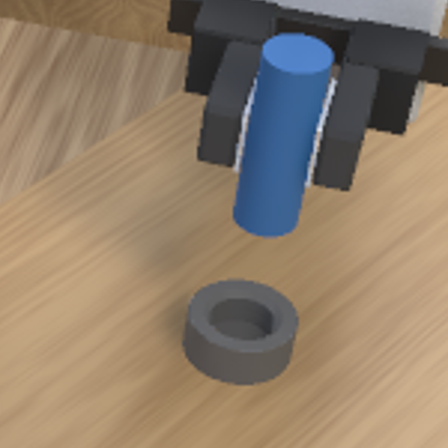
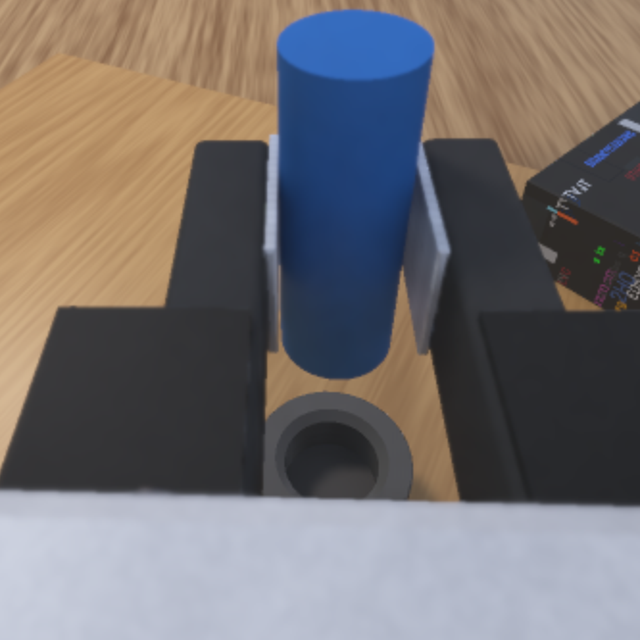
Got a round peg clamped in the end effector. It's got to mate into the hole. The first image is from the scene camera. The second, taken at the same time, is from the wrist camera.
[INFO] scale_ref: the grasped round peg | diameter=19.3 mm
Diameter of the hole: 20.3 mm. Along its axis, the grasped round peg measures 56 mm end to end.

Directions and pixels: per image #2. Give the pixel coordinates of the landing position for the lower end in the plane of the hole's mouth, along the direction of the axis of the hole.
[327, 453]
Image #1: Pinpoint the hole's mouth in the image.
[243, 314]
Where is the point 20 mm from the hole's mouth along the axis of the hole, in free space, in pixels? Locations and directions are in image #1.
[253, 264]
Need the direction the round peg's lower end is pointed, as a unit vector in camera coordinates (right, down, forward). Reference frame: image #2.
[0.04, 0.76, 0.65]
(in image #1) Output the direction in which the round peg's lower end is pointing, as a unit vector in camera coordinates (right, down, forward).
[-0.03, 0.68, 0.73]
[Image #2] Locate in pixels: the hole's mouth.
[331, 457]
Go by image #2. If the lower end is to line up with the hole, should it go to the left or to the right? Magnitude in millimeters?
0.9 mm right
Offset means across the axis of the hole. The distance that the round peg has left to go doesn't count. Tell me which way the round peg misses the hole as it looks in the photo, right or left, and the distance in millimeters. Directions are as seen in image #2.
Left, 0.9 millimeters
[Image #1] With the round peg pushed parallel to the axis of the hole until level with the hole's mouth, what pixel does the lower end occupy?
[245, 317]
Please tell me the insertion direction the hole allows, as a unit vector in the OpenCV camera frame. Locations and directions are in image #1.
[-0.03, 0.68, 0.73]
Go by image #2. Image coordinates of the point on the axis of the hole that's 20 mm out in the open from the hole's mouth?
[335, 403]
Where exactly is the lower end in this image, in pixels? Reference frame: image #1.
[265, 216]
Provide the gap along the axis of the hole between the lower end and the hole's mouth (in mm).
39.2
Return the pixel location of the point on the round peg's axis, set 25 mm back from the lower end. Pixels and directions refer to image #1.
[279, 146]
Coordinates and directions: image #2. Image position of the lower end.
[335, 335]
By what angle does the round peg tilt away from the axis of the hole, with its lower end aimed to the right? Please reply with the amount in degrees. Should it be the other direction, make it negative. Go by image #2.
0
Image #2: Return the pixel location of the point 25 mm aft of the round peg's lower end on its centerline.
[342, 229]
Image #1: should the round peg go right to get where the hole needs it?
no
